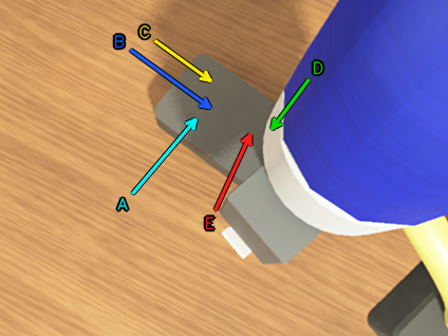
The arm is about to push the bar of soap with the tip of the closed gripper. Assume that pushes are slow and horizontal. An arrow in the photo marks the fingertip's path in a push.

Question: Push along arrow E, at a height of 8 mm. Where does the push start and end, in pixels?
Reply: From [215, 209] to [249, 135]

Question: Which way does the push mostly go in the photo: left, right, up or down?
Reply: up

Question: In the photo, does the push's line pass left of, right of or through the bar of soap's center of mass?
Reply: Right of it

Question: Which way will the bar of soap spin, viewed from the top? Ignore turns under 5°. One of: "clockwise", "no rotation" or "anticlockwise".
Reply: anticlockwise
